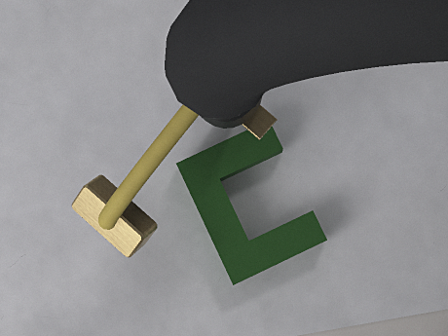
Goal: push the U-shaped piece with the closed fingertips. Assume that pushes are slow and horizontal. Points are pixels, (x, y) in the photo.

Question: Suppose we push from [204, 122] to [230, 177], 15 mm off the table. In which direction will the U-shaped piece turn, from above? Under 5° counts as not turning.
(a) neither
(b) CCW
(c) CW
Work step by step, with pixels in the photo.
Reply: In the photo, it goes mostly down.
The center of mass is at [243, 206].
The push's line passes through the center of mass.
Pushing down, through the center of mass, slides it with almost no turn.
Answer: a
